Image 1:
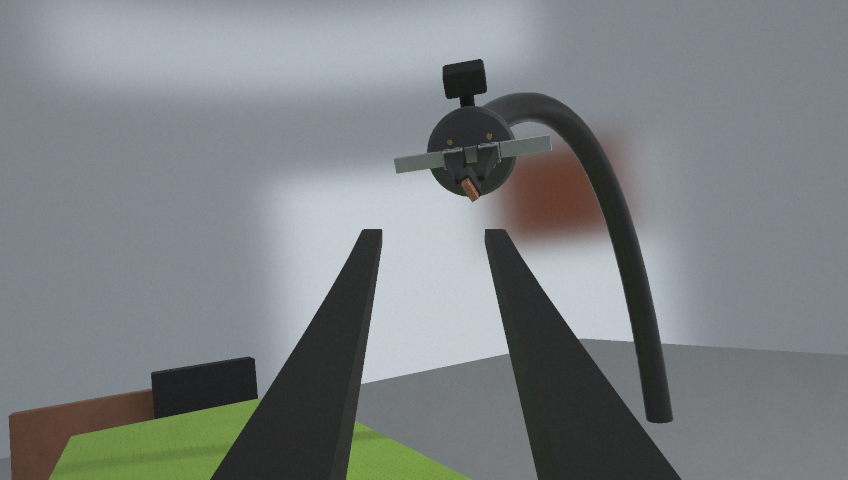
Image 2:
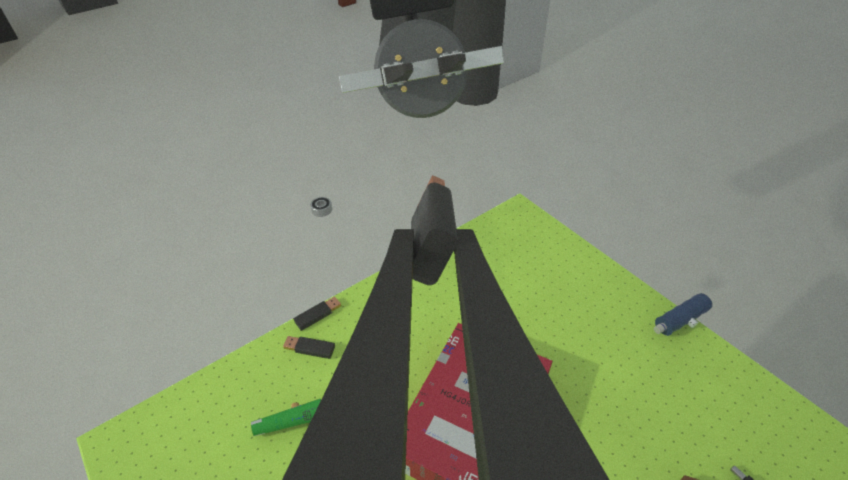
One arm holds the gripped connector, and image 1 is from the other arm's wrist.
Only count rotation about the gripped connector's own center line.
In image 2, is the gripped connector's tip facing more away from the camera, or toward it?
away
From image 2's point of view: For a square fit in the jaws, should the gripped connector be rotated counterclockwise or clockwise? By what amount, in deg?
24.4 degrees counterclockwise
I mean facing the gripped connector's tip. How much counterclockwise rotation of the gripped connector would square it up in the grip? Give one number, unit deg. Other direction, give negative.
-24.4
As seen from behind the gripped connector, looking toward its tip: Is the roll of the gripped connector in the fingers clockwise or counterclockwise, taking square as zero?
clockwise
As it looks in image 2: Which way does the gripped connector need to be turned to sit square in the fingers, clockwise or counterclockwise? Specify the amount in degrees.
24.4 degrees counterclockwise
